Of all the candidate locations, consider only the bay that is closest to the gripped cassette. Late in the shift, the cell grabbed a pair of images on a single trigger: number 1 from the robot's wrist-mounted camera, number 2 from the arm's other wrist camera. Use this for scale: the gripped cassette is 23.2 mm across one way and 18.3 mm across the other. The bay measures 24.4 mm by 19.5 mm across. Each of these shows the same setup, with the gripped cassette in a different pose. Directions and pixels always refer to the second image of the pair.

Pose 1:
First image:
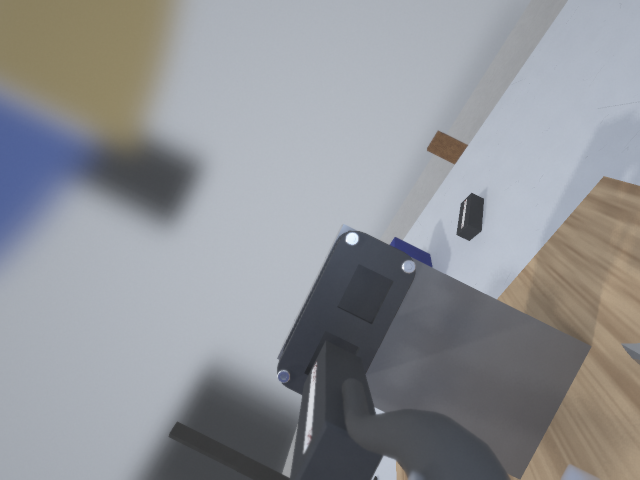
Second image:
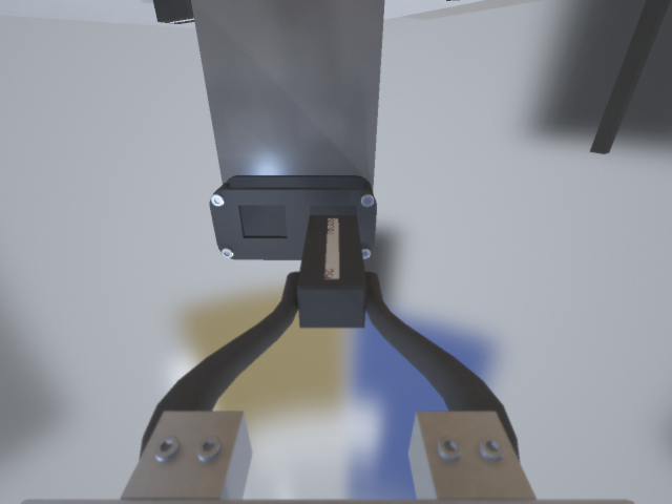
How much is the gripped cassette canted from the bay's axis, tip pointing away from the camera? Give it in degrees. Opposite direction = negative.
0

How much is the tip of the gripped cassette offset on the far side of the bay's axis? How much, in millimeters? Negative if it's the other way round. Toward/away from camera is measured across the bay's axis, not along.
0.0

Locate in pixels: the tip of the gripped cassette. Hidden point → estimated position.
(333, 231)

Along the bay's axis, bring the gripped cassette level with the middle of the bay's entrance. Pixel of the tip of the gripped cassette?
(333, 222)

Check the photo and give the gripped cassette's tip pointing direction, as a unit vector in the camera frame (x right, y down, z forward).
[0.00, -0.48, 0.88]

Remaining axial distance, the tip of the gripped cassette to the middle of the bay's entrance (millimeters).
10.8 mm

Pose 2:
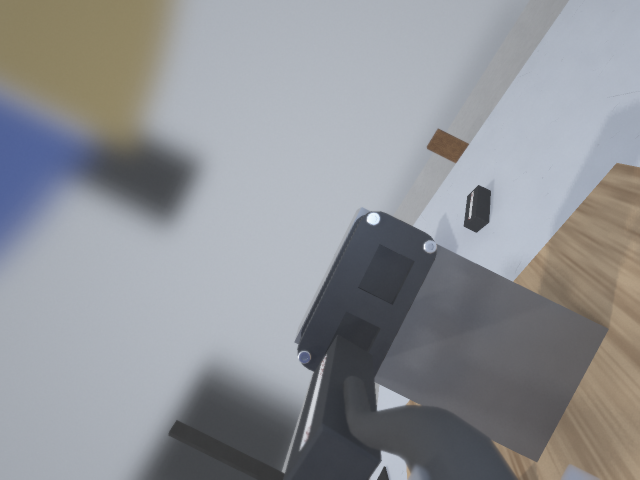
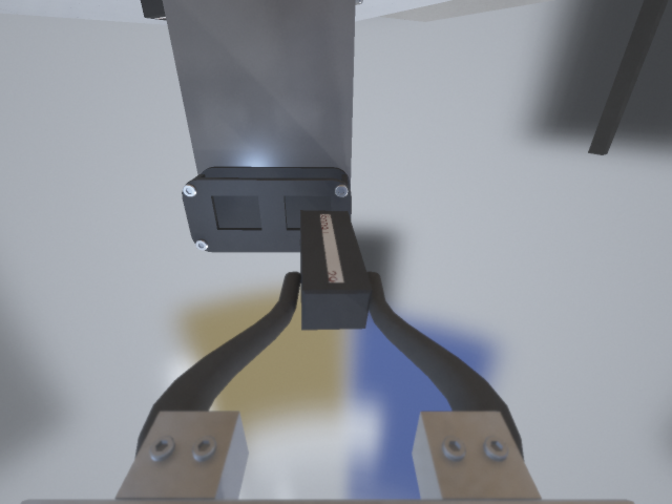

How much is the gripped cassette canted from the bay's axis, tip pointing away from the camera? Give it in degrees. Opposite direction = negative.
-3

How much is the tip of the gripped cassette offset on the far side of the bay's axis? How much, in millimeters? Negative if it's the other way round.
1.0

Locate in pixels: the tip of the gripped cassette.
(323, 226)

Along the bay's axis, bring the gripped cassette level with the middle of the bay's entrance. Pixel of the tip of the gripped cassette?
(324, 217)

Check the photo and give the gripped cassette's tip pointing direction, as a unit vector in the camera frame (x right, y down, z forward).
[-0.10, -0.54, 0.84]

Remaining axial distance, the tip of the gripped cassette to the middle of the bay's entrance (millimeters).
11.3 mm
